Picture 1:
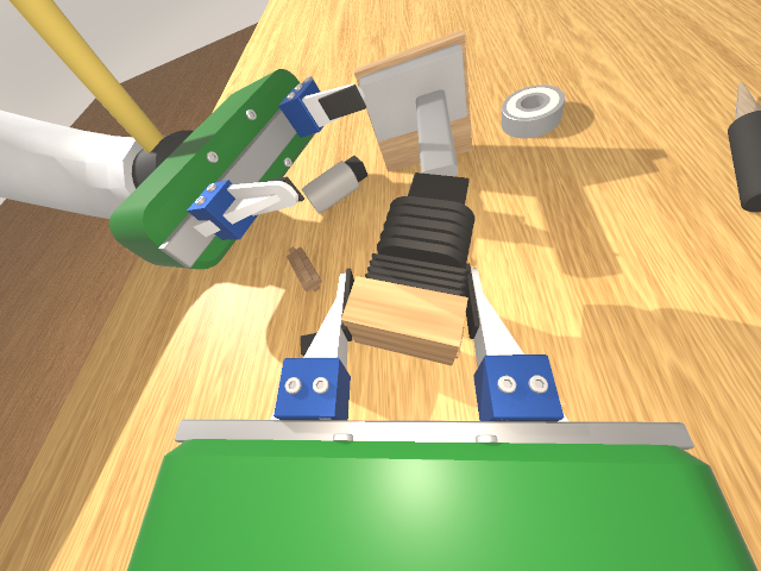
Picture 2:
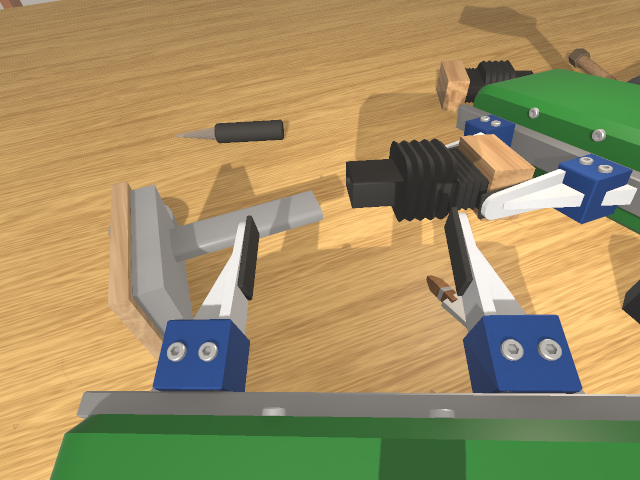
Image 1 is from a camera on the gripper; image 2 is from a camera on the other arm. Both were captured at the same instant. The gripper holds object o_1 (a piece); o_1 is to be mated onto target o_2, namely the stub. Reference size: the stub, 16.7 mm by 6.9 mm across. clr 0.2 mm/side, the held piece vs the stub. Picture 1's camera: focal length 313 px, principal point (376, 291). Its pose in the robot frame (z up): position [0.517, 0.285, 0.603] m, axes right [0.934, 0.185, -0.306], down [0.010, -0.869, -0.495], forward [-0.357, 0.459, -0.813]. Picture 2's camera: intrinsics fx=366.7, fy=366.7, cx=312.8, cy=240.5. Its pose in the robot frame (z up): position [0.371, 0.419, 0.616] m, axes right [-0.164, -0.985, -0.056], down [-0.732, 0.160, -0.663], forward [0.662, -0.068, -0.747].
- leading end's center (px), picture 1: (440, 185)
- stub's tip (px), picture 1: (439, 173)
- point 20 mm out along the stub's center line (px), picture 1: (443, 204)
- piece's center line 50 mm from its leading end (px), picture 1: (413, 290)
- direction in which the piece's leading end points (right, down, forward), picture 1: [0.27, -0.88, 0.40]
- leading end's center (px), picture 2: (348, 184)
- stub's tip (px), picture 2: (316, 204)
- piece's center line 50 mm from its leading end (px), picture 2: (459, 177)
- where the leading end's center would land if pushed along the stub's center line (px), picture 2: (315, 193)
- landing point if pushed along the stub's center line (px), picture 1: (437, 161)

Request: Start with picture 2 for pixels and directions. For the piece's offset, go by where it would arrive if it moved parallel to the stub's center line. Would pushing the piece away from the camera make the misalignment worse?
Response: No

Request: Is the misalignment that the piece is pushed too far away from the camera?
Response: No

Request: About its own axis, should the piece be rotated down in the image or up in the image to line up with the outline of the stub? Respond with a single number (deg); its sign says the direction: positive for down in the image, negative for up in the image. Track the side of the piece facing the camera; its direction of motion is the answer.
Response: 11.1

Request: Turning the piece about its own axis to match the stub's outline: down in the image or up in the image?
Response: down

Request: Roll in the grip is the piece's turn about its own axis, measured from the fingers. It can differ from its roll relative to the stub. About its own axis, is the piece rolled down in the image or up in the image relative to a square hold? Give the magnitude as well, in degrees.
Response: down, 1.5°

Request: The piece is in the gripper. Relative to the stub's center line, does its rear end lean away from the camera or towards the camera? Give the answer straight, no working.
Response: towards

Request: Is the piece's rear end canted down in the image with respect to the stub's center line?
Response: yes

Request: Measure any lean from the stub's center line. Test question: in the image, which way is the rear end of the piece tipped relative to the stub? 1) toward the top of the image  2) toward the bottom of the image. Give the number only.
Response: 2

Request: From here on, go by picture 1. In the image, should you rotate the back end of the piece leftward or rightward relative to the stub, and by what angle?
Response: Rightward, 15.8°

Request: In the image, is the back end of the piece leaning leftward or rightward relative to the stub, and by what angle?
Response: Leftward, 15.8°
